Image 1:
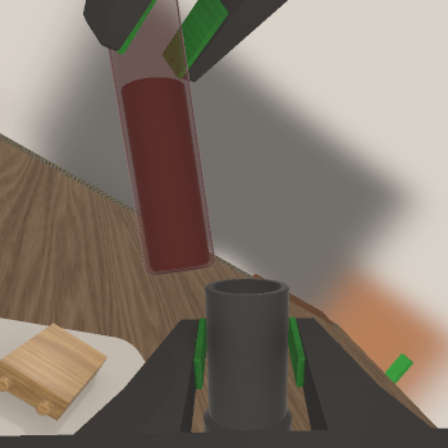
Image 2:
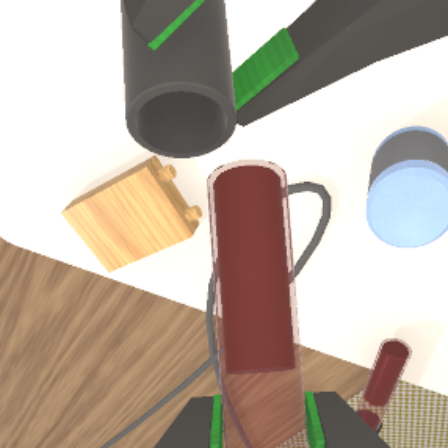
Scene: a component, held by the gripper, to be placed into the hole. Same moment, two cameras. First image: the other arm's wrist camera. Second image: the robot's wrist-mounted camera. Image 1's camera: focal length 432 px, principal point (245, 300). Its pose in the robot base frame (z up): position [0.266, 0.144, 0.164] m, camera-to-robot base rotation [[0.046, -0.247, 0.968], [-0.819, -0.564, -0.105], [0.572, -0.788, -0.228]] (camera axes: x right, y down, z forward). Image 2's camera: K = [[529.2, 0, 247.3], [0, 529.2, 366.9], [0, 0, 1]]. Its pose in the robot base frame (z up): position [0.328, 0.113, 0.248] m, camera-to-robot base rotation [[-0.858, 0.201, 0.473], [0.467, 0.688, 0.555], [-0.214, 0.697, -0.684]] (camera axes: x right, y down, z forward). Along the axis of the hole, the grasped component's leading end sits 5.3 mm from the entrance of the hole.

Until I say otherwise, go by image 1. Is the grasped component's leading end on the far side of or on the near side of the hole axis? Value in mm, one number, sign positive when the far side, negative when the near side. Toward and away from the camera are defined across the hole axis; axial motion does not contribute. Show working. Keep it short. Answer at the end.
Image 1: tip at (181, 270), hole at (247, 285)
Image 2: tip at (246, 175), hole at (182, 125)
Let g be the gap along the axis, d the offset away from image 1's camera, and s the offset to the right in image 1
s ≈ -17.4 mm
In image 1 it looks 4.2 mm out along the axis: 0.98 g + 0.21 d + 0.02 s = 4.2
In image 2 it looks 13.8 mm across the axis (right is positive): -0.75 d - 0.66 s = 13.8
Solving: g = 5.3 mm, d = -3.1 mm
=> -3.1

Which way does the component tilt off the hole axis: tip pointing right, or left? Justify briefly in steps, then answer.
Tip at (181, 270)
50 mm back along its center line: (149, 67)
If it were straight, that would be at (172, 57)
The difference has a component of 25.2 px left
At about 4.24 px/mm, that's 25.2 / 4.24 = 5.9 mm
Its rear end leans asin(5.9 / 50) = 7° that way, so its tip points right
=> right

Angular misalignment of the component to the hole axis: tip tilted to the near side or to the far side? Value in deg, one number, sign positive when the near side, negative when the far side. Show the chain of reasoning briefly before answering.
If it were straight, the component would be seen about 80° from end-on
It's seen about 87° from end-on
Its rear end leans 87 - 80 = 7° to the far side, so its tip points to the near side
=> 7
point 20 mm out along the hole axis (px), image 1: (246, 211)
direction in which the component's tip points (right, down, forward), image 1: [0.13, 0.98, 0.14]
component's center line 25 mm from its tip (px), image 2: (254, 283)
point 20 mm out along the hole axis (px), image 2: (188, 211)
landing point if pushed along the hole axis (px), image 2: (244, 155)
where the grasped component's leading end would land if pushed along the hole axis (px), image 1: (182, 289)
